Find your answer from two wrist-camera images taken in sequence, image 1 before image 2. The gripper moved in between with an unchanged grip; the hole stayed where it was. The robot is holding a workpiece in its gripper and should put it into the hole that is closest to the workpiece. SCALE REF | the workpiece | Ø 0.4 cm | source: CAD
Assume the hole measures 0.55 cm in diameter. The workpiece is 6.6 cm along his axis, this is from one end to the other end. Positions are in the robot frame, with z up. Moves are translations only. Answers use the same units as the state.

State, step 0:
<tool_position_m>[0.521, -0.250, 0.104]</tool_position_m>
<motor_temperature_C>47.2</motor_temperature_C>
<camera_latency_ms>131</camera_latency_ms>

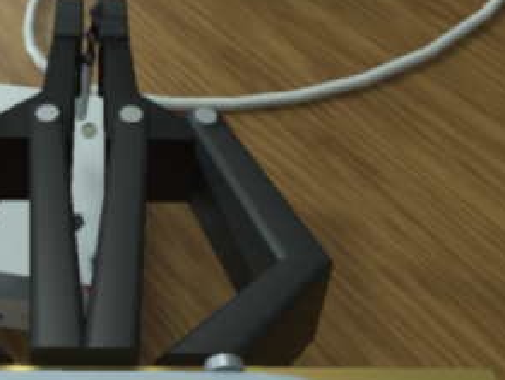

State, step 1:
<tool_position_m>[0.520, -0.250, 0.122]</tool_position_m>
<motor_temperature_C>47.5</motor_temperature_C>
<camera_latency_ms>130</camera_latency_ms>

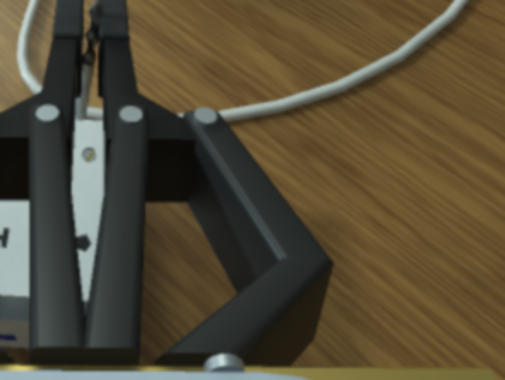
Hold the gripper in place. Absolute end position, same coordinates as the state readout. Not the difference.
[0.520, -0.250, 0.122]

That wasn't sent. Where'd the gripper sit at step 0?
[0.521, -0.250, 0.104]

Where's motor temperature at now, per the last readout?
47.5 C
